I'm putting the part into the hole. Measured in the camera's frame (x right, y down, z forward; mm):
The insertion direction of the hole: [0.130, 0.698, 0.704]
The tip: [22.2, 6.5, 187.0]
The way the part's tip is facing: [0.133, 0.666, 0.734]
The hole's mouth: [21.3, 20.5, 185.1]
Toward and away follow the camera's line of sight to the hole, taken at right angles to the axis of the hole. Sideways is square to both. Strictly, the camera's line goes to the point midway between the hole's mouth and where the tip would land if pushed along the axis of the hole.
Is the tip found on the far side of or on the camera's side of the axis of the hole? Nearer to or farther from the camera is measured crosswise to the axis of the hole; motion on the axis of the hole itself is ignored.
Far side
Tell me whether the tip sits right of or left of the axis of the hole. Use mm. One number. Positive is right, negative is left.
1.7
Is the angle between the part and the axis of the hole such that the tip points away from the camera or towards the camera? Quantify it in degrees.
Away, 2.5°
